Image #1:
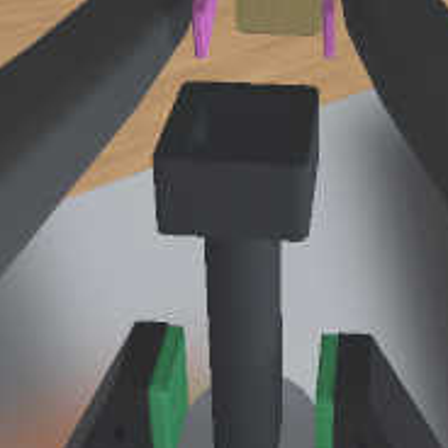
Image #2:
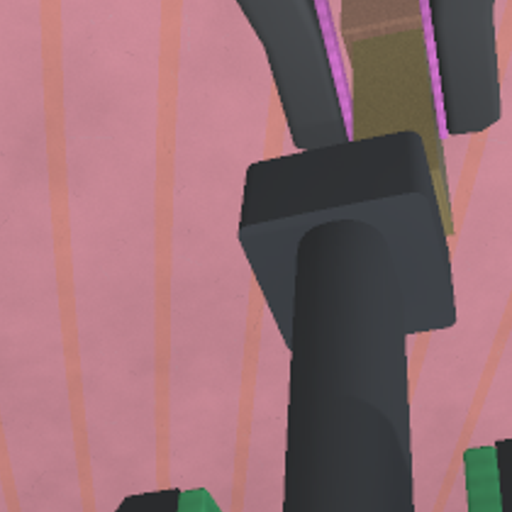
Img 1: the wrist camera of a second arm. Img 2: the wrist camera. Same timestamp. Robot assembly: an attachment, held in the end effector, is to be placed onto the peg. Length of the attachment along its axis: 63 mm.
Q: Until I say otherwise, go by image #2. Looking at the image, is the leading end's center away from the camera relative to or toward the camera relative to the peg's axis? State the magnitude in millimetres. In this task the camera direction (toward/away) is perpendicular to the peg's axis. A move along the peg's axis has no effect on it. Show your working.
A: Image #2: leading end at x=351, y=212, peg at x=405, y=215
Image #1: leading end at x=240, y=119, peg at x=282, y=19
Let g be the gap along the axis, d the offset away from image #2's camera, and s the offset to the right in image #2
s ≈ -5.7 mm
In image #2 it looks -0.7 mm out along the axis: 0.63 g + 0.78 d + 0.03 s = -0.7
In image #1 it looks 11.7 mm out along the axis: 0.89 g - 0.45 d - 0.04 s = 11.7
Solving: g = 8.9 mm, d = -7.9 mm
Answer: toward, 7.9 mm
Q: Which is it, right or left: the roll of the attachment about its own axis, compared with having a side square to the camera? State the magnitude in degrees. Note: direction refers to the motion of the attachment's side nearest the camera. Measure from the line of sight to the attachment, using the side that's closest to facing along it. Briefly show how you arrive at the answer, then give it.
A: Across its leading end, its midline runs from x=270, y=228 to x=436, y=196
Square to the camera, that would run from x=266, y=212 to x=437, y=212
So it's rolled about 14° left
Answer: left, 14°
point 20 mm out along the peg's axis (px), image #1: x=284, y=156
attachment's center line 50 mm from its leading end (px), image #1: x=249, y=432
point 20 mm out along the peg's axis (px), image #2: x=413, y=341
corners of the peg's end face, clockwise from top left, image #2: x=363, y=195, x=432, y=182, x=445, y=235, x=379, y=246
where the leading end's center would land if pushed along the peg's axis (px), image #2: x=351, y=162
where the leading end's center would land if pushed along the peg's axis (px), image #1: x=238, y=53
